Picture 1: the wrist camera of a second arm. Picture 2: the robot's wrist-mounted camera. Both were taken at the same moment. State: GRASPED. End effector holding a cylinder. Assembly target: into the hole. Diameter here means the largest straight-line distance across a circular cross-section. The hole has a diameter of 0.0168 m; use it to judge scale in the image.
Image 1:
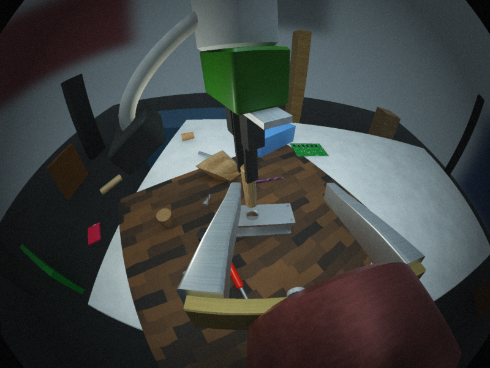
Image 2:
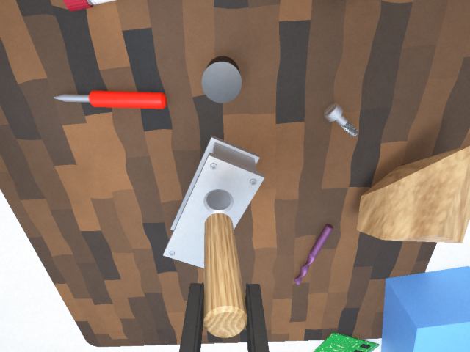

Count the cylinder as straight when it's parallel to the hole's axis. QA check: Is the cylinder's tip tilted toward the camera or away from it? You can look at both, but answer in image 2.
The tip is tilted 5° away from the camera.
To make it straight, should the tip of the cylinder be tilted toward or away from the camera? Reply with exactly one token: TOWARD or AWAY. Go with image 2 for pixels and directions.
TOWARD
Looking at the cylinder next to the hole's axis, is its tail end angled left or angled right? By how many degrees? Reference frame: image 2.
right, 4 degrees
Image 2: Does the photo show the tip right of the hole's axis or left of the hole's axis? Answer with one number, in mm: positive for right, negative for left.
0.6
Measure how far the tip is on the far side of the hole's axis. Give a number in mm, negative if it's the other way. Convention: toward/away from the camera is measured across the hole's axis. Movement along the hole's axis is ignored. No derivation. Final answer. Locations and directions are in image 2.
-2.7
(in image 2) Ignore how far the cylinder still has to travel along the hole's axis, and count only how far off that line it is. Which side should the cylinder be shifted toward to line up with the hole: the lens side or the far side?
the far side
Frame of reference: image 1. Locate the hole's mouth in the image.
(252, 214)
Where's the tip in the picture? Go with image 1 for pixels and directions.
(251, 204)
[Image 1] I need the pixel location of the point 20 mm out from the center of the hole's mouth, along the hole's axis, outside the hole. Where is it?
(253, 206)
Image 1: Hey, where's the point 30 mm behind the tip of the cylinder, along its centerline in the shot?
(249, 188)
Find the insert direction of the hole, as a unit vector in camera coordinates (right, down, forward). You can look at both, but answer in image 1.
[-0.02, 0.73, 0.69]
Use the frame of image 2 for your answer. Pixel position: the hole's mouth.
(218, 202)
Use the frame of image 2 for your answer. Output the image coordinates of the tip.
(218, 223)
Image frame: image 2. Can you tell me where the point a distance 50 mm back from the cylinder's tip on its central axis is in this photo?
(223, 292)
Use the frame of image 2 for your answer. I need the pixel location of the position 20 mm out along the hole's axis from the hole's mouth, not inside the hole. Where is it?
(217, 220)
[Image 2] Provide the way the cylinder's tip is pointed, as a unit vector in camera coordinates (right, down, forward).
[-0.07, -0.40, 0.91]
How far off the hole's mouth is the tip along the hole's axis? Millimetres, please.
25.9 mm
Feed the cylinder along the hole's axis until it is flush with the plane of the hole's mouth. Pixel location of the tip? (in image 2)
(219, 198)
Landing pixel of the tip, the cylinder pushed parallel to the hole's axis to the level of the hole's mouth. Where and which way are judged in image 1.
(250, 215)
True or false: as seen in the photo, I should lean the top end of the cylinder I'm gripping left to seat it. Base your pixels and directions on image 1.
False
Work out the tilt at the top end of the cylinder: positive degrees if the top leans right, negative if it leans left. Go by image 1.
-7°
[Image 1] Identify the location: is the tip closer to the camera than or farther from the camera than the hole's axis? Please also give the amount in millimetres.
closer, 0.8 mm
